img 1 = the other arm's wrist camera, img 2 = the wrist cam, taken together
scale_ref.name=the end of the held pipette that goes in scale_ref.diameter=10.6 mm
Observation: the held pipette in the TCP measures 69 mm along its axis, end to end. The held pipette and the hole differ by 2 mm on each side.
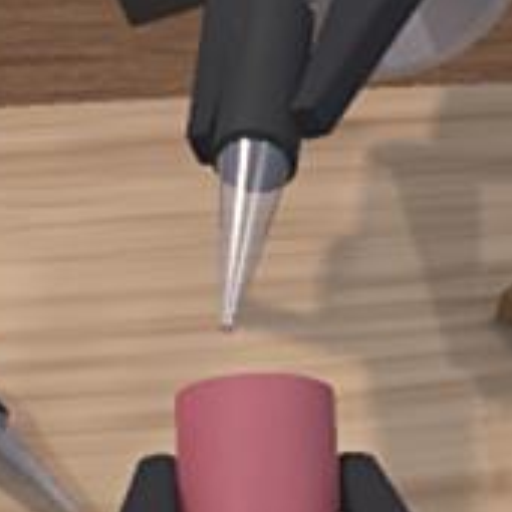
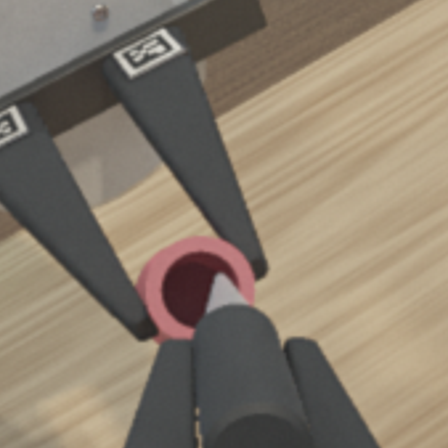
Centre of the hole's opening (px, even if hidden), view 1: [255, 397]
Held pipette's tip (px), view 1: [226, 329]
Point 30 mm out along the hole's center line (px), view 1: [247, 186]
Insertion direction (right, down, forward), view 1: [0.00, 0.89, -0.45]
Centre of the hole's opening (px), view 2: [200, 290]
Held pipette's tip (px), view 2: [221, 279]
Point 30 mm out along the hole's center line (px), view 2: [210, 281]
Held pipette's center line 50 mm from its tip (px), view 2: [245, 393]
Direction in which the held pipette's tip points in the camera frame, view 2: [0.00, -0.13, 0.99]
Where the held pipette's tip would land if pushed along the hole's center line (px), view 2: [217, 282]
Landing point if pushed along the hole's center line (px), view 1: [227, 398]

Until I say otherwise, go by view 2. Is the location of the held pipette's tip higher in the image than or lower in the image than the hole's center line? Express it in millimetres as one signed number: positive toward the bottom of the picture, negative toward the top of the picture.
-1.4

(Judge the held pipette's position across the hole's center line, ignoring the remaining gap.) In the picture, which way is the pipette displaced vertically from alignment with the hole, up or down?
Up

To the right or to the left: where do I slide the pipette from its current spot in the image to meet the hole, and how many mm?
To the left, 3.2 mm

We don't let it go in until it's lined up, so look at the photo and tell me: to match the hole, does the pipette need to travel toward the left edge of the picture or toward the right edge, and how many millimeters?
Toward the left edge, 3.2 mm

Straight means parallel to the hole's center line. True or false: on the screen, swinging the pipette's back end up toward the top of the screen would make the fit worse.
False

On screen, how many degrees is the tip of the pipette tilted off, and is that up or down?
21°, up

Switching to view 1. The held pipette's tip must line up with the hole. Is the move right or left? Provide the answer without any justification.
Right

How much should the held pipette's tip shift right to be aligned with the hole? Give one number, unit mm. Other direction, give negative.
3.5
